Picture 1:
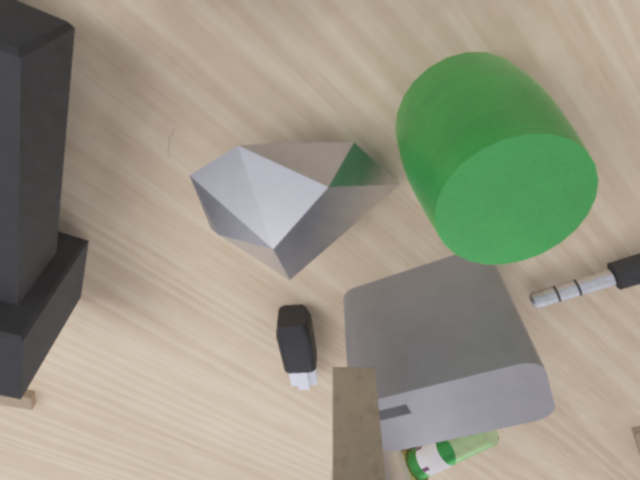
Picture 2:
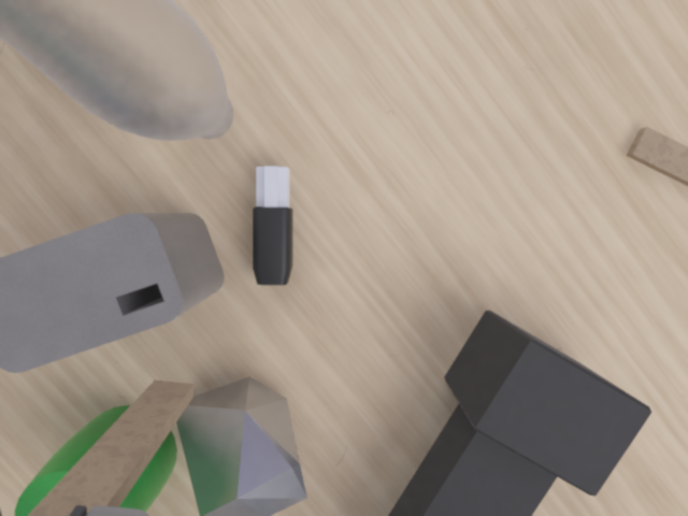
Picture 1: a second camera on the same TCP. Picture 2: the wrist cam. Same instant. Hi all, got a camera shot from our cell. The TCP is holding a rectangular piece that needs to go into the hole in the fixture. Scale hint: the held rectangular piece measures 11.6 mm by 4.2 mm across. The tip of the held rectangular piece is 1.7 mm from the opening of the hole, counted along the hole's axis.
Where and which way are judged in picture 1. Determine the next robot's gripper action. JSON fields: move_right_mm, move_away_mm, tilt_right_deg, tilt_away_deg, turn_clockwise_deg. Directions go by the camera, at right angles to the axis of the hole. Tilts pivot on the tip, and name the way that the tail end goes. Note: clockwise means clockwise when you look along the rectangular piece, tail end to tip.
{"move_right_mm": 9.2, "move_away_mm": 26.6, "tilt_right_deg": 1, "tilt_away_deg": 3, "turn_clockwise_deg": -25}
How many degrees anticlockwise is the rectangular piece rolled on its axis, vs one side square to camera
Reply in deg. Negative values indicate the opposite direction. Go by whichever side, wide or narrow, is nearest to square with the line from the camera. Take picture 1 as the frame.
-4
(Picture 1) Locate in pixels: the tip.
(353, 371)
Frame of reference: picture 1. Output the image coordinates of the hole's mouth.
(389, 413)
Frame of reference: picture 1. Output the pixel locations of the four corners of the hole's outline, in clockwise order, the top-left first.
(366, 413), (406, 404), (411, 413), (372, 422)
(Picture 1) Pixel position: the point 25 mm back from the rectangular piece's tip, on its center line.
(357, 461)
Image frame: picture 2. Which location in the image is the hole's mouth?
(140, 299)
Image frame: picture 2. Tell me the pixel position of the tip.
(174, 388)
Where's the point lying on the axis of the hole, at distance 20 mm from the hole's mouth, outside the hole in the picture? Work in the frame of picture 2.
(106, 314)
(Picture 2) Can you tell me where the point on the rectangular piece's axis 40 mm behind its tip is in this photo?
(110, 467)
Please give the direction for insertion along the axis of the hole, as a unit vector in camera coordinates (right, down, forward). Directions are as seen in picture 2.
[-0.01, -0.10, 1.00]
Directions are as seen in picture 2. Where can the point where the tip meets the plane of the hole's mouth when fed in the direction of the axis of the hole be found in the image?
(176, 386)
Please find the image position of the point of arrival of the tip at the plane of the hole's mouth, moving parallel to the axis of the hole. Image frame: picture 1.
(352, 366)
